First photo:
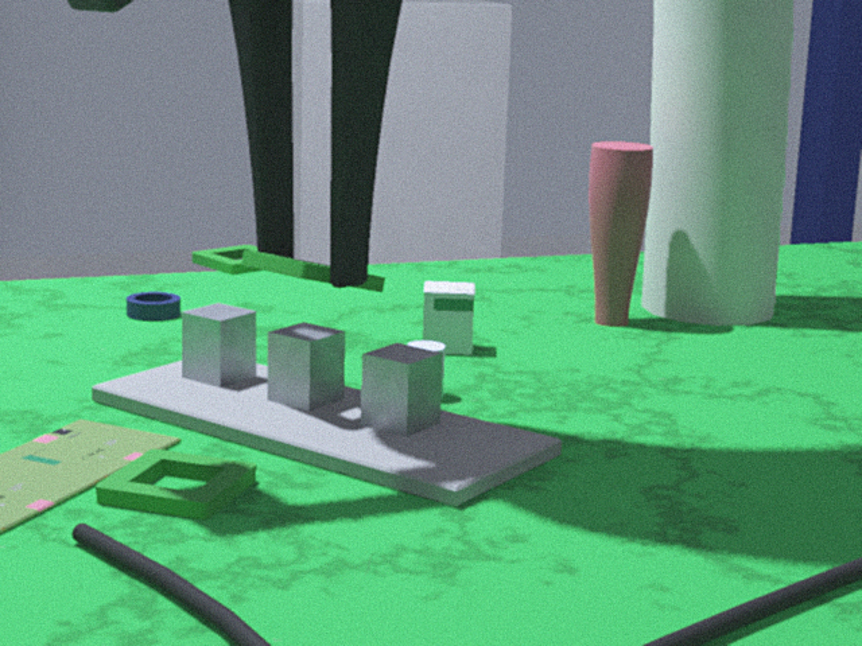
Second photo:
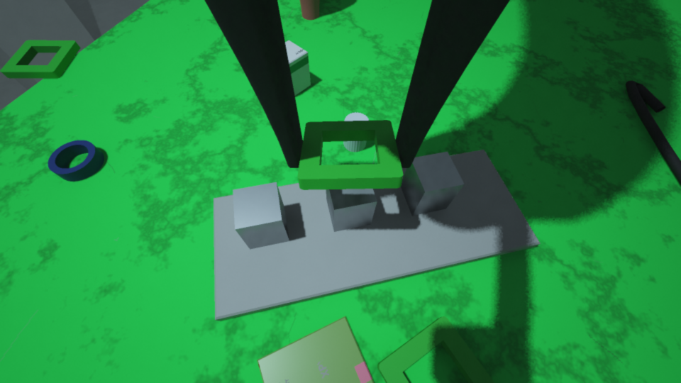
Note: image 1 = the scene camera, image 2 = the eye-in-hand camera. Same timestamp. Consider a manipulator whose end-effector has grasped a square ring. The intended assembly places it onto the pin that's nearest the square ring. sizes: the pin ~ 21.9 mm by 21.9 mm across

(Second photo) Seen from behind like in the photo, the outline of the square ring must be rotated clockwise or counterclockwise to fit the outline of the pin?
counterclockwise

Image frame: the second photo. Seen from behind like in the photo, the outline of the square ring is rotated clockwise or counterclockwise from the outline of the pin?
clockwise

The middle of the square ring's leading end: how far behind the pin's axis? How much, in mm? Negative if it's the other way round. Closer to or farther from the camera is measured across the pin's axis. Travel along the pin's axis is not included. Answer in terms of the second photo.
+3.2

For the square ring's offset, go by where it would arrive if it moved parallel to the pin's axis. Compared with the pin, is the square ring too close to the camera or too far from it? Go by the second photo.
Too far

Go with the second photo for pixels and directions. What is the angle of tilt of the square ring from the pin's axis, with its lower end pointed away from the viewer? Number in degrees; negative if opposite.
-14

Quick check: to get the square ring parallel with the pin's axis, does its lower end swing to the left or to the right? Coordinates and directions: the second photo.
Left

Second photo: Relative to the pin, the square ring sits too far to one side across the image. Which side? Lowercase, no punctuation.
left

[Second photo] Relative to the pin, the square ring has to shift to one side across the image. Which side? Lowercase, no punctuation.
right

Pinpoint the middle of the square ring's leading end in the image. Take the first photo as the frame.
(311, 279)

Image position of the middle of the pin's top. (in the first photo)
(306, 331)

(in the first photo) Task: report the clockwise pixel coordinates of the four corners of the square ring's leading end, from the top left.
(239, 264), (320, 278), (384, 293), (302, 279)

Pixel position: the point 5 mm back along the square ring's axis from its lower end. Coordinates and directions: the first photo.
(314, 266)

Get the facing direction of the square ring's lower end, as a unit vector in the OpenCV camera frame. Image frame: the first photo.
[-0.19, 0.98, 0.04]

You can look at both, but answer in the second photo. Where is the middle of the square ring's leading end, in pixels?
(349, 157)

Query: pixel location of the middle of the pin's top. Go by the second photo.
(350, 187)

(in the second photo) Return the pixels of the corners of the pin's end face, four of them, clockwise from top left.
(325, 173), (365, 166), (377, 201), (334, 209)

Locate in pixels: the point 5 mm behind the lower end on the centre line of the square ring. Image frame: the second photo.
(349, 148)

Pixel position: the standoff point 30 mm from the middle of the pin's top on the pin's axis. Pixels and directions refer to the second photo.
(354, 150)

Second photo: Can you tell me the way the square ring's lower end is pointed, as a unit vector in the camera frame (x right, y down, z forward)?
[0.03, 0.70, 0.71]

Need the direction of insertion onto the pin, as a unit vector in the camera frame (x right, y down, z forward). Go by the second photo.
[-0.02, 0.50, 0.86]

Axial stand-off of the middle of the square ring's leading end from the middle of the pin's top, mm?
20.6 mm

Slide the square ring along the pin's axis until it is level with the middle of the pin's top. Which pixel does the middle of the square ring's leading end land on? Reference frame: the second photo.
(347, 181)

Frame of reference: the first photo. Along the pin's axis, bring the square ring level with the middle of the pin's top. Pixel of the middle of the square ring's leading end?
(311, 329)

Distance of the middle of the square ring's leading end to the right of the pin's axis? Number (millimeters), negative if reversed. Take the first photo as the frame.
+1.7

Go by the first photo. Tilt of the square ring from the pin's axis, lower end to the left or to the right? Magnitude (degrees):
Left, 10°

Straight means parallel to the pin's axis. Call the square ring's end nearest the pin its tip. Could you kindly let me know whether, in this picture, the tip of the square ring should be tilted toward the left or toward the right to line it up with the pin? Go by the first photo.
The tip should be tilted toward the right.
